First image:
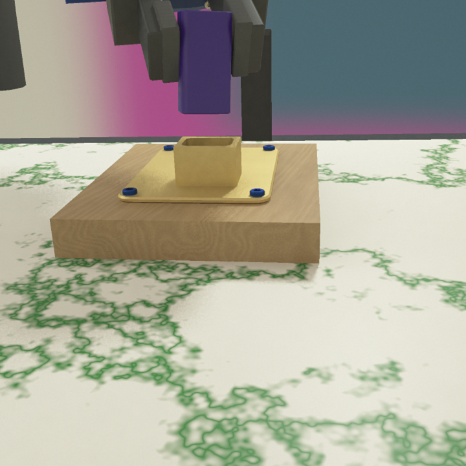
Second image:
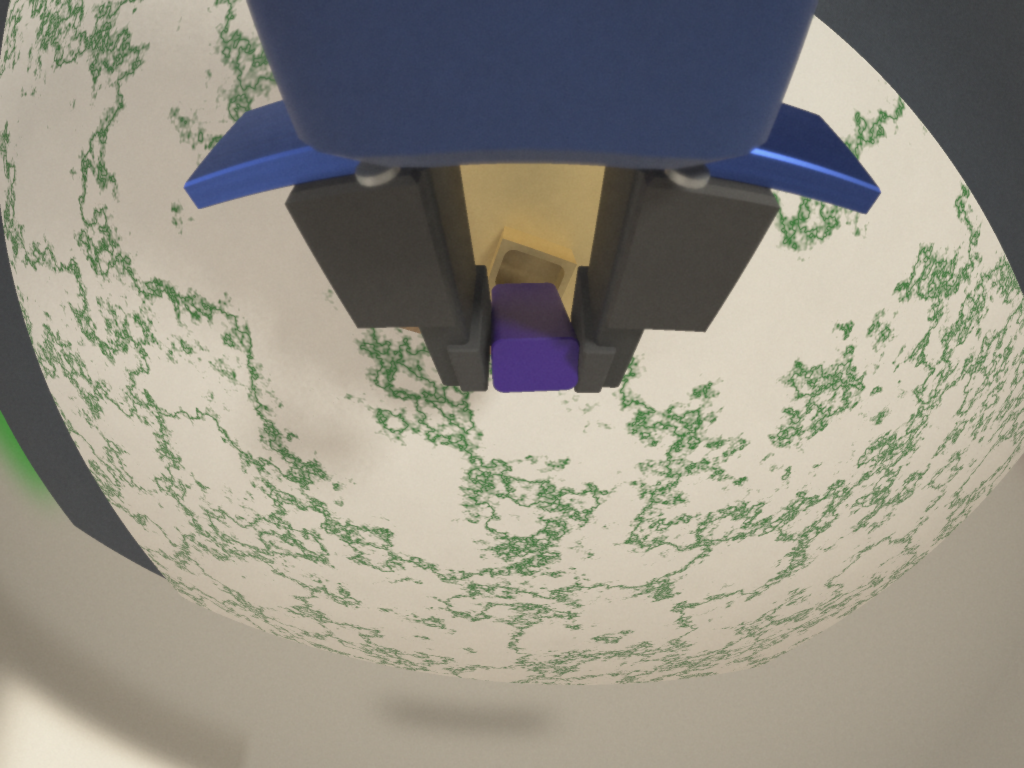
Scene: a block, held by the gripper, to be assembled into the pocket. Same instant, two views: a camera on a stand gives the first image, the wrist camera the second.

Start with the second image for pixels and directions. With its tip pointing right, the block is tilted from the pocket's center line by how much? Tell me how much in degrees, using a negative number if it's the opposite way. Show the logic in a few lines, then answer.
Tip at (524, 304)
30 mm back along its center line: (532, 346)
If it were straight, that would be at (525, 353)
The difference has a component of 7.5 px right
At about 3.89 px/mm, that's 7.5 / 3.89 = 1.9 mm
Its back end leans asin(1.9 / 30) = 4° that way, so its tip points left
Final answer: -4
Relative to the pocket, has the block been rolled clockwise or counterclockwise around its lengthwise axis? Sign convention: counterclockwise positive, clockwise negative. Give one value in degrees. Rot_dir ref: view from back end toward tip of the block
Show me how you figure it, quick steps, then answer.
Across its tip, its midline runs from (493, 305) to (555, 303)
Matched to the pocket, that would run from (494, 295) to (552, 313)
So it's rolled about 20° counterclockwise
Final answer: 20
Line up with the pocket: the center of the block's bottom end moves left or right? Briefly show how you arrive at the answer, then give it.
Tip at (524, 304), pocket at (529, 277)
Gap along the axis ≈ 13.6 mm
Pushed straight in, it lands at (524, 287)
Its miss has a component of 6.1 px left
Scale that way ≈ 2.87 px/mm
Offset = 6.1 / 2.87 = 2.1 mm
Final answer: right
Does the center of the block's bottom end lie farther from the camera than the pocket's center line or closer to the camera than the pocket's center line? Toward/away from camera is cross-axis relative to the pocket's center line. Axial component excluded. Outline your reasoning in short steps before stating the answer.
The second image: tip at (524, 304), pocket at (529, 277)
The first image: tip at (203, 112), pocket at (208, 141)
Let g be the gap along the axis, d the offset away from the second image's camera, and s the offset to the right in the second image
s ≈ -2.1 mm
In the second image it looks 8.5 mm out along the axis: 0.37 g + 0.93 d + 0.02 s = 8.5
In the first image it looks 12.3 mm out along the axis: 0.98 g - 0.21 d + 0.05 s = 12.3
Solving: g = 13.5 mm, d = 3.8 mm
Final answer: farther
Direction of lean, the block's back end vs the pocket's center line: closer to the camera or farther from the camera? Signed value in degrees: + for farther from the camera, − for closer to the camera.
-4
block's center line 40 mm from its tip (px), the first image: (204, 12)
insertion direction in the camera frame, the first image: [0.03, 0.93, 0.36]
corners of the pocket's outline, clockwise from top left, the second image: (507, 247), (567, 268), (550, 306), (492, 287)
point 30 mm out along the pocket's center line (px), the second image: (531, 316)
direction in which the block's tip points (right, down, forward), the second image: [-0.06, -0.55, 0.83]
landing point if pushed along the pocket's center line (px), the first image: (205, 143)
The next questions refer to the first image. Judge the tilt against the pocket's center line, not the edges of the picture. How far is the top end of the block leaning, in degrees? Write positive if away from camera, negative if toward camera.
+4°
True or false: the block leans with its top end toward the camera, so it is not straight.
False
